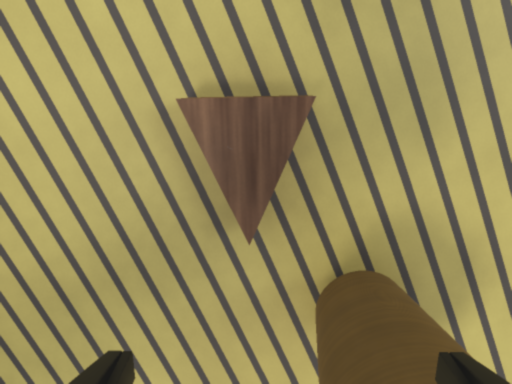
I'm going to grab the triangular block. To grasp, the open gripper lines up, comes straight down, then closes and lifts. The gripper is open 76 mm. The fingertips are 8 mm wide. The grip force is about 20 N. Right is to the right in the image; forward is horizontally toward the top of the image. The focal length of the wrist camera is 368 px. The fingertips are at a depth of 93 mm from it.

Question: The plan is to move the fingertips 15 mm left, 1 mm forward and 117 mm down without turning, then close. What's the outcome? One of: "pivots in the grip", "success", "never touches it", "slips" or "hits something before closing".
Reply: success

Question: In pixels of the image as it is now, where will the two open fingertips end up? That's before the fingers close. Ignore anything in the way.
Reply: (175, 212) and (311, 212)

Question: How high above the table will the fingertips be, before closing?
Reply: 14 mm

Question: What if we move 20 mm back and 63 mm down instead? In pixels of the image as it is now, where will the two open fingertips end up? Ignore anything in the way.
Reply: (186, 298) and (362, 298)

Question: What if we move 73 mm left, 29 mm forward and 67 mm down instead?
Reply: (4, 185) and (189, 185)
